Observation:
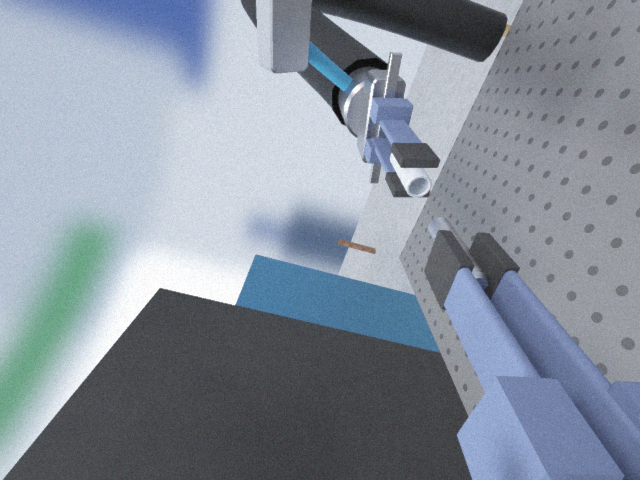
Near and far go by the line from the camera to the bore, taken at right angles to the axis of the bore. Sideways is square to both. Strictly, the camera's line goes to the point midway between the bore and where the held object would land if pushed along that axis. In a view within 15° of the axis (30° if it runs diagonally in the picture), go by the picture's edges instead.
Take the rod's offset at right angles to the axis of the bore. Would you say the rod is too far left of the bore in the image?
Yes

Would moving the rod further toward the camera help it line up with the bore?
Yes

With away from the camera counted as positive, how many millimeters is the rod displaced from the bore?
2.3 mm
